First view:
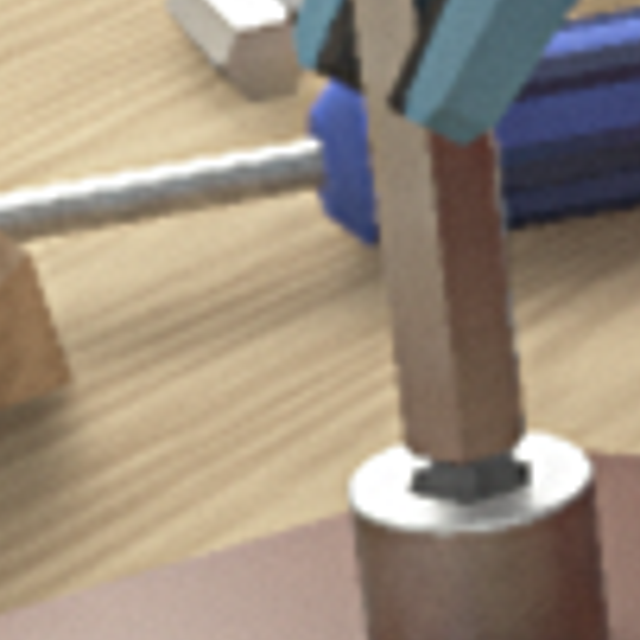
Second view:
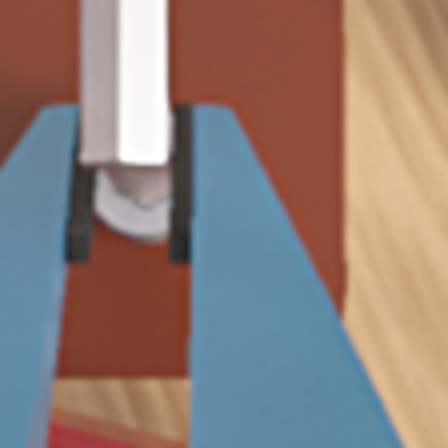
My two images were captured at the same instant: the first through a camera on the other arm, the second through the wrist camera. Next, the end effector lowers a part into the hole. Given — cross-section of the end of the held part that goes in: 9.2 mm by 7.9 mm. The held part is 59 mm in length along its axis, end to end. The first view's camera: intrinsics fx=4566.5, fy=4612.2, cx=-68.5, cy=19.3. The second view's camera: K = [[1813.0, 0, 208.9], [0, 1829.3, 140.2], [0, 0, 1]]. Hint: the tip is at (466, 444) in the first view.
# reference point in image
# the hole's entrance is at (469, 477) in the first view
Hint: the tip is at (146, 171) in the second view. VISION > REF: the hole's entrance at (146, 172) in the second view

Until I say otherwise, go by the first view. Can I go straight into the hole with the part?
Yes. It's lined up and straight, so slide it straight in.
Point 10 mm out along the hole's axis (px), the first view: (453, 336)
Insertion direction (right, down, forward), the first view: [0.14, 0.95, 0.28]
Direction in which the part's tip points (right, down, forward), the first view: [0.13, 0.95, 0.28]
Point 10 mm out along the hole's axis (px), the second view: (143, 164)
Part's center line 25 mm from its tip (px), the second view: (137, 150)
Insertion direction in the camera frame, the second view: [0.00, 0.11, 0.99]
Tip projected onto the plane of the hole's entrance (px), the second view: (147, 173)
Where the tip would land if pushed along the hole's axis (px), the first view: (469, 476)
